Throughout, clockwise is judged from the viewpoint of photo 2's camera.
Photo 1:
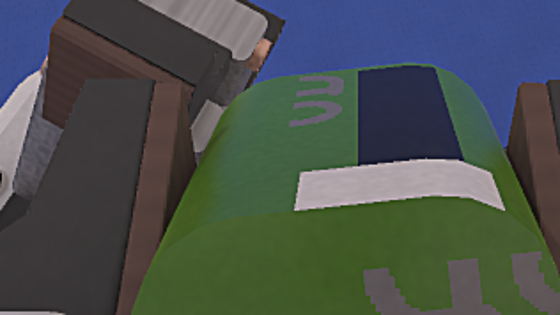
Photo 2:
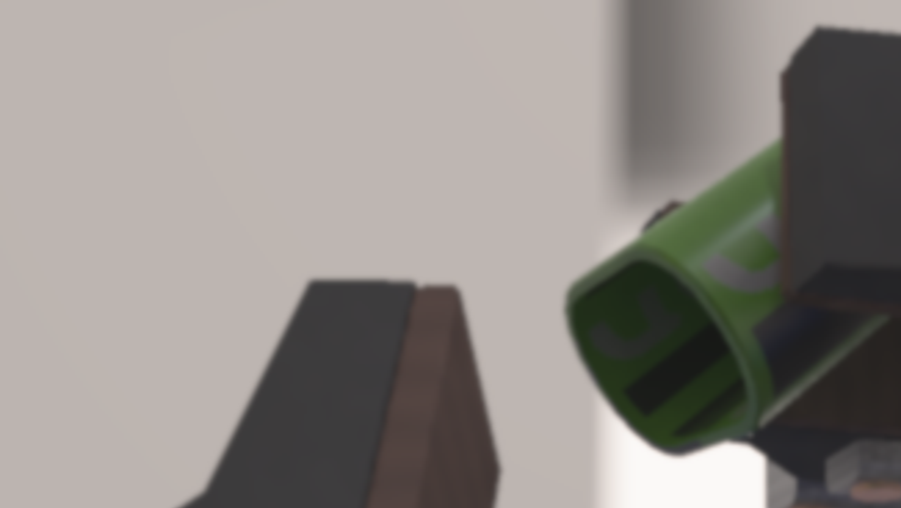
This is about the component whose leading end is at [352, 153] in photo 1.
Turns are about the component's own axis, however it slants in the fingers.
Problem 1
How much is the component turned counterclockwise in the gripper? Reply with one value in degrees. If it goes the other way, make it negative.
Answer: -7
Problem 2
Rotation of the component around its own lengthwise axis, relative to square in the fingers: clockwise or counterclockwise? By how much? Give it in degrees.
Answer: Clockwise, 7 deg
